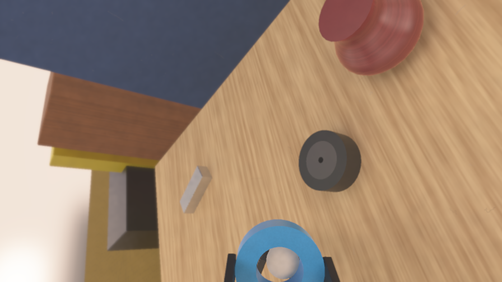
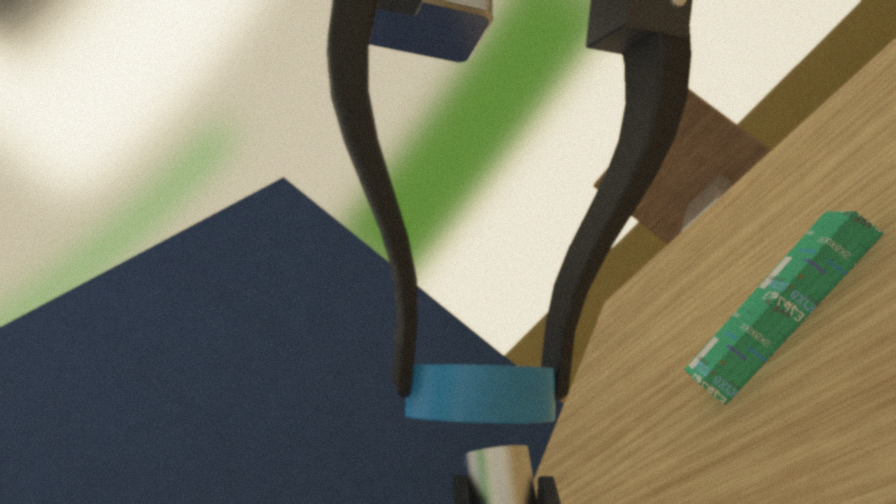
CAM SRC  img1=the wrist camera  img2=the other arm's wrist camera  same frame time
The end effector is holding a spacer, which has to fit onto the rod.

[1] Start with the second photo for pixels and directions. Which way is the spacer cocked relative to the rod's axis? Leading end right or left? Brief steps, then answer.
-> Leading end at (479, 418)
10 mm back along its center line: (480, 376)
If it were straight, that would be at (473, 377)
The difference has a component of 6.2 px right
At about 3.97 px/mm, that's 6.2 / 3.97 = 1.6 mm
Its rear end leans asin(1.6 / 10) = 9° that way, so its leading end points left
Answer: Left

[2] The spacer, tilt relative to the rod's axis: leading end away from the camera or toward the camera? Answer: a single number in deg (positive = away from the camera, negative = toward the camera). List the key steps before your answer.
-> Leading end at (479, 418)
10 mm back along its center line: (480, 376)
If it were straight, that would be at (473, 377)
The difference has a component of 2.1 px toward the camera
At about 0.96 px/mm, that's 2.1 / 0.96 = 2.2 mm
Its rear end leans asin(2.2 / 10) = 13° that way, so its leading end points away from the camera
Answer: +13
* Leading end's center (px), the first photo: (277, 260)
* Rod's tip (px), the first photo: (282, 261)
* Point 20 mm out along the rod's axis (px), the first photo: (283, 265)
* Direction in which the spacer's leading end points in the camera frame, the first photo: [0.01, 0.02, 1.00]
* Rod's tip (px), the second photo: (495, 451)
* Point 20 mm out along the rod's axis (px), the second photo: (483, 368)
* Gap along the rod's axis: 8.1 mm
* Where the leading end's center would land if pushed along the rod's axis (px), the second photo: (484, 452)
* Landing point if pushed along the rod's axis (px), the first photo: (277, 258)

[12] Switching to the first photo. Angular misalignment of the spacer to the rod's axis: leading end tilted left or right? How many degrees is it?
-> Left, 4°

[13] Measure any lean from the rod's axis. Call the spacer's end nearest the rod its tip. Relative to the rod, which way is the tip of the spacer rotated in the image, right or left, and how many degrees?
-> Left, 4 degrees
